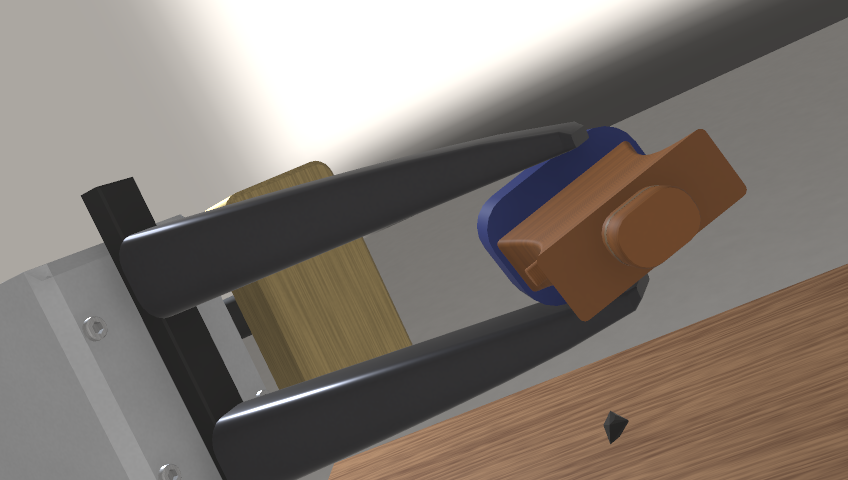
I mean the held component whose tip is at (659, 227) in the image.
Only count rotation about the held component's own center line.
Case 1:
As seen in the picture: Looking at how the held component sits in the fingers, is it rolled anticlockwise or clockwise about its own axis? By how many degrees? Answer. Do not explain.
Anticlockwise, 14°
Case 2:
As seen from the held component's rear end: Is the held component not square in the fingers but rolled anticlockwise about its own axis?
No
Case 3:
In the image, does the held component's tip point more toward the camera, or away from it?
Toward
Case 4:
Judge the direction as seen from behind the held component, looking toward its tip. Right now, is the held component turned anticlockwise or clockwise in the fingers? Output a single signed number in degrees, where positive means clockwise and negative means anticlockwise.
+14
